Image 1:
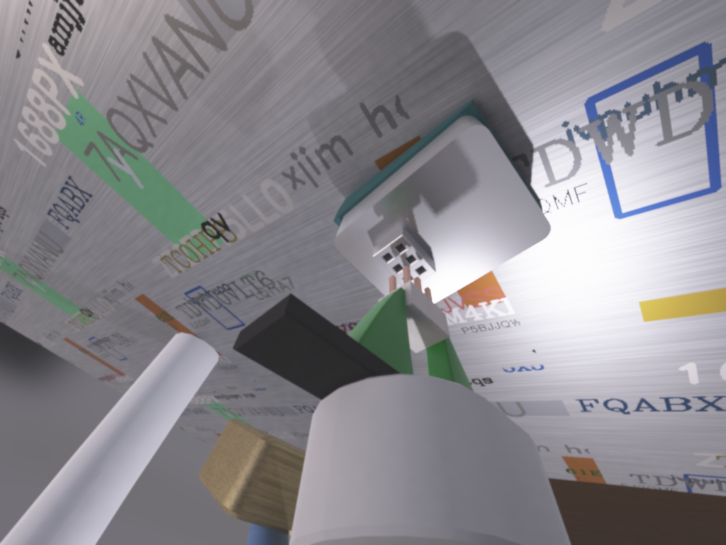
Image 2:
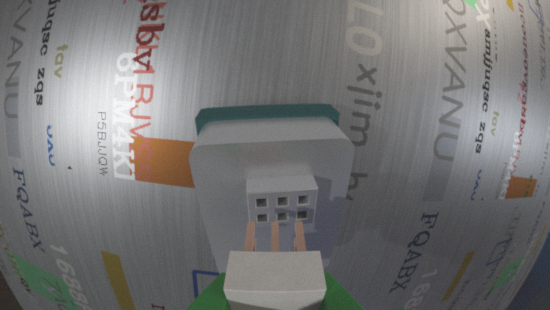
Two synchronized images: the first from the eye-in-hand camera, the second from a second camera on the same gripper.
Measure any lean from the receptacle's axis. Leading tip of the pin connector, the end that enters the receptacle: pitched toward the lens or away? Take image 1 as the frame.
Toward the lens
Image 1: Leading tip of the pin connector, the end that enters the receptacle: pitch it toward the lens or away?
Away
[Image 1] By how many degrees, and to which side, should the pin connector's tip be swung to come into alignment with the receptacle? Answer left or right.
2.6 degrees, right
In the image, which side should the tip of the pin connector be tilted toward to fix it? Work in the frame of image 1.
Right
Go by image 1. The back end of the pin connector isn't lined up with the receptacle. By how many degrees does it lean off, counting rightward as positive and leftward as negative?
+2.6°
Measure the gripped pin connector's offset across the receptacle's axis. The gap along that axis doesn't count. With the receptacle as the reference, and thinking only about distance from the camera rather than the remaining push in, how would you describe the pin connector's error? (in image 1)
Further from the camera than the target
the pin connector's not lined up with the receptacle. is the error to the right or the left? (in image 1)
to the right
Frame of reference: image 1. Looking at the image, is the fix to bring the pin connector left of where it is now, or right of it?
The fix is to bring it left.
